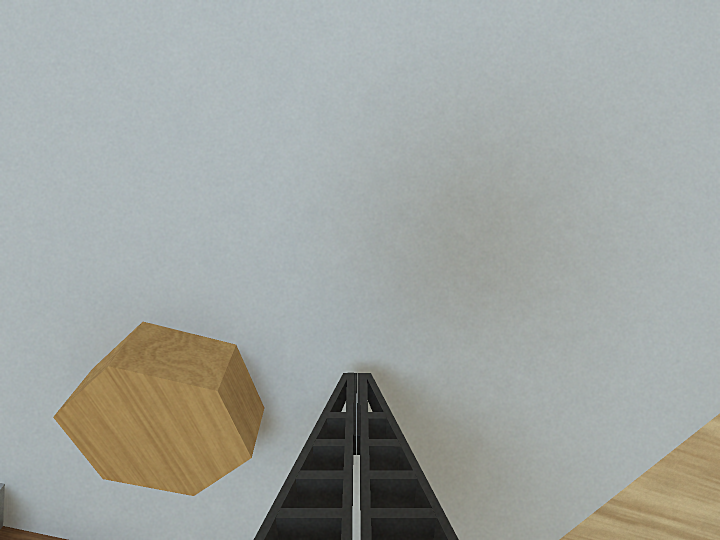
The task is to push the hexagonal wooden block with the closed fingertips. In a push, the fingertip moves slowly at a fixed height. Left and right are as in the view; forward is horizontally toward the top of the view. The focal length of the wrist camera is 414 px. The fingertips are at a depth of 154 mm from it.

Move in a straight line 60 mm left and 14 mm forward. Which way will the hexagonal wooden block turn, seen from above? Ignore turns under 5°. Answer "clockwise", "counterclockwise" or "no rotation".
counterclockwise

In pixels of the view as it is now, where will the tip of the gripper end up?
(186, 353)

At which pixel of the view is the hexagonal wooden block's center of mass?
(169, 412)
